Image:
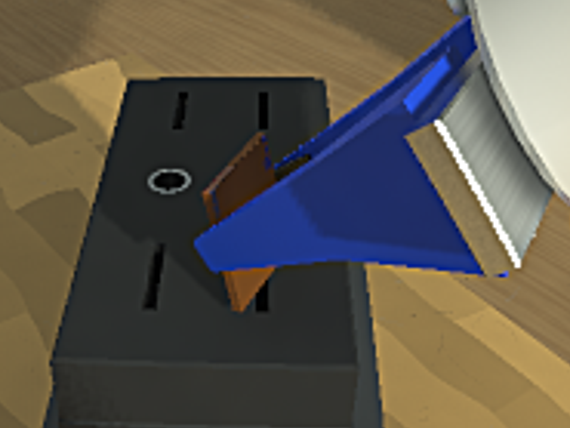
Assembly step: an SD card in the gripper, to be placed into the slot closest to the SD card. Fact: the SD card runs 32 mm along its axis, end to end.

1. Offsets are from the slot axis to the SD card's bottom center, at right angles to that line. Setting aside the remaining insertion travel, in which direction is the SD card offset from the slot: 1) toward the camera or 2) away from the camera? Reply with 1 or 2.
1
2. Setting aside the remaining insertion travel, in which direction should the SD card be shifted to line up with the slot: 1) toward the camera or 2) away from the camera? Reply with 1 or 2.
2
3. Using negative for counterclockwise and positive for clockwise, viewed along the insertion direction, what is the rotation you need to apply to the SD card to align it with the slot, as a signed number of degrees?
-28°
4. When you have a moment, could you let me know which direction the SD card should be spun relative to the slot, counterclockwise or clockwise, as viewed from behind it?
Counterclockwise
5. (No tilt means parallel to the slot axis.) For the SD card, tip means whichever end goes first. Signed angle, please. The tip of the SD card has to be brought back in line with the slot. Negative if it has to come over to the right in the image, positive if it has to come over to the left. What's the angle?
11°
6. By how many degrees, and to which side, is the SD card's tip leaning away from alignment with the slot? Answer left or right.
11 degrees, right
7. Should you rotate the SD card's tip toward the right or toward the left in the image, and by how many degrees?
Toward the left, 11°
